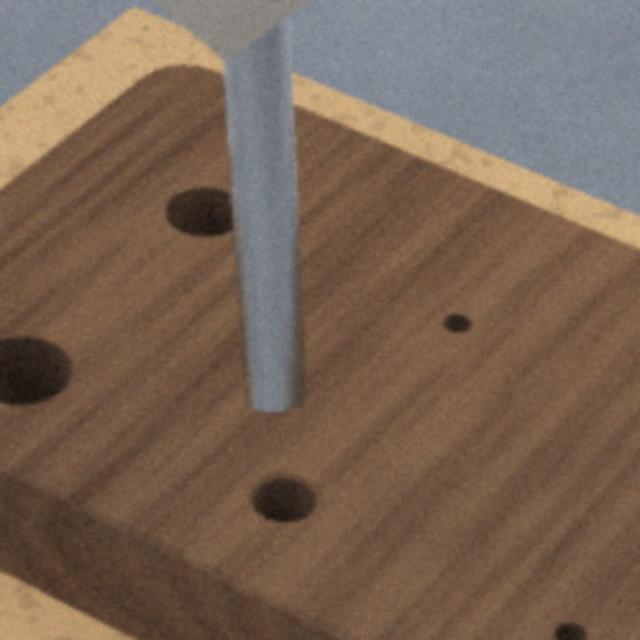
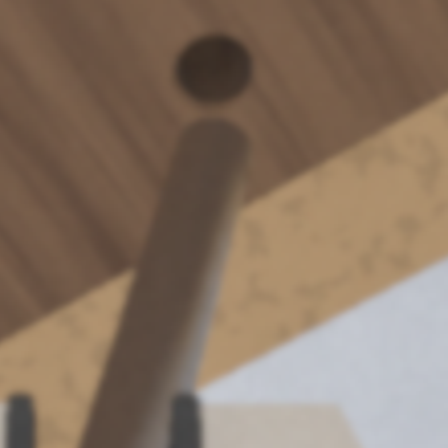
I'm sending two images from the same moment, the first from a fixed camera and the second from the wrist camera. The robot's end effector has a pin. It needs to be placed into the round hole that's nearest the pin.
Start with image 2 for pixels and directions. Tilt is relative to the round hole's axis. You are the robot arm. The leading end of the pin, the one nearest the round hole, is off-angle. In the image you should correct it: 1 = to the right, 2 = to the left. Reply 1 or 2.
2

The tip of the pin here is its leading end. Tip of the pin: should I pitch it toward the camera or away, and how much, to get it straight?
Toward, 4°

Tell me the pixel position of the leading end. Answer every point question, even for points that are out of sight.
(215, 149)

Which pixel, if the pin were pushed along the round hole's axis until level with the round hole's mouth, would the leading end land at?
(204, 79)

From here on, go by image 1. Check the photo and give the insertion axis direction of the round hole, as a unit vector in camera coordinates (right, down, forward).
[-0.05, 0.67, 0.74]

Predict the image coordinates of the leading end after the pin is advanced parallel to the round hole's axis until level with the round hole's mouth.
(274, 493)

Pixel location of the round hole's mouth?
(284, 497)

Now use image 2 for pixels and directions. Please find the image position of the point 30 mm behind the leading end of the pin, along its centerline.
(148, 380)

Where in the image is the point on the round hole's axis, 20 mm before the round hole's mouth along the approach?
(238, 206)

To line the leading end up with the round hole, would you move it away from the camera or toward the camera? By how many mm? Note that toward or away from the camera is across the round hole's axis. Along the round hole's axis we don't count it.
toward, 0.4 mm

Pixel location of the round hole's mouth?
(215, 72)

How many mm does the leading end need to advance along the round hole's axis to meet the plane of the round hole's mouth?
11.0 mm

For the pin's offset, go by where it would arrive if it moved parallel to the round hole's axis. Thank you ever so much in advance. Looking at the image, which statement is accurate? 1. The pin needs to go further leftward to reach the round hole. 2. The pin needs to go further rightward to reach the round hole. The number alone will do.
2

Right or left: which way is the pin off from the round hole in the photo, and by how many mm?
Left, 0.9 mm

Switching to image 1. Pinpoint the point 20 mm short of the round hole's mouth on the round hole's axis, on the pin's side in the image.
(287, 323)

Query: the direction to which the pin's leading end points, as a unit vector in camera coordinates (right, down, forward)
[0.01, 0.80, 0.60]

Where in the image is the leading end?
(275, 400)

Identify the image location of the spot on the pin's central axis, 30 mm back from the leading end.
(258, 71)

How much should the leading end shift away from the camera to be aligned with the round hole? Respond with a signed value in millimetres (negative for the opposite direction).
-0.5

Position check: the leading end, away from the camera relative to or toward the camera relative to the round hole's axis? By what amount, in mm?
away, 0.5 mm
